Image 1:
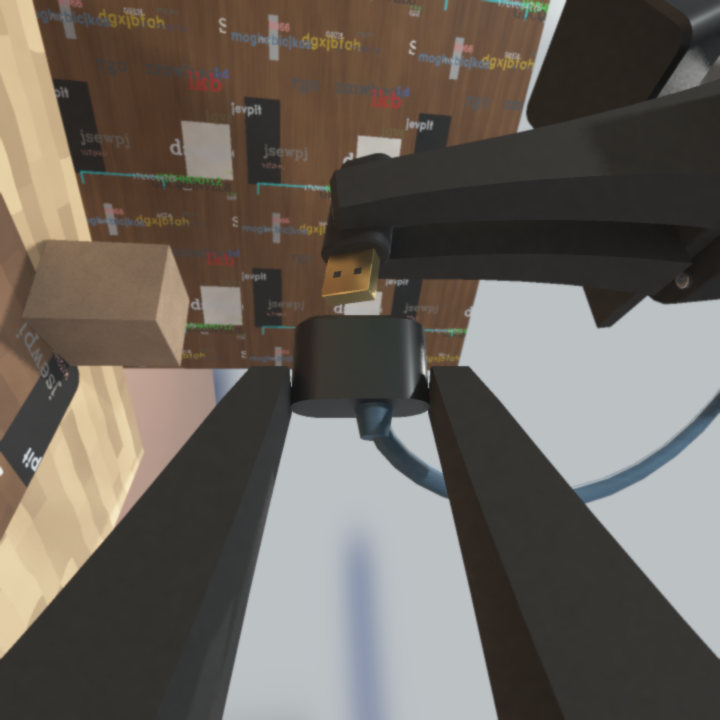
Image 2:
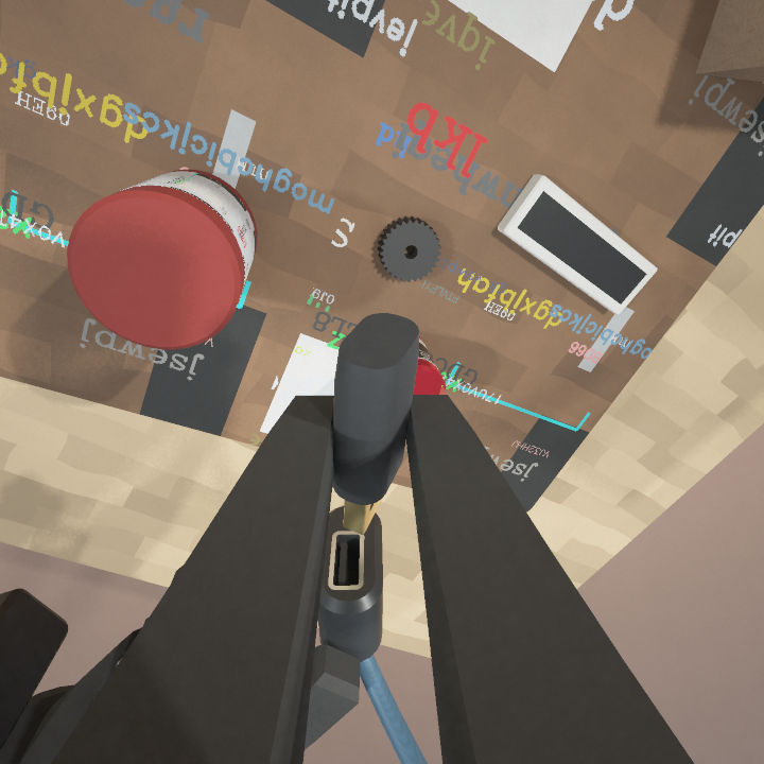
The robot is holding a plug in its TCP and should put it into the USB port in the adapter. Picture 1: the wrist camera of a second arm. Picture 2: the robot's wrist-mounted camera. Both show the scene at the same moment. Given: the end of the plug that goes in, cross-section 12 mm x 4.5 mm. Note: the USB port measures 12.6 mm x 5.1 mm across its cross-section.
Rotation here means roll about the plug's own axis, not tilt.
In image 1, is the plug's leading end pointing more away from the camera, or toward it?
toward

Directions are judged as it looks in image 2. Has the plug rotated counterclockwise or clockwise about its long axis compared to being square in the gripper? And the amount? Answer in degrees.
24° clockwise

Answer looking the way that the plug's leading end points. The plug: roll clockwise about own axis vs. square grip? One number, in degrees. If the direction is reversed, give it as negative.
24

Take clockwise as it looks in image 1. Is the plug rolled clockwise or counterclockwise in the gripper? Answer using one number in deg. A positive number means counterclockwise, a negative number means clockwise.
24

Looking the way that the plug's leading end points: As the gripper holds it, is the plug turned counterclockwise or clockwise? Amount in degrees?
24° clockwise
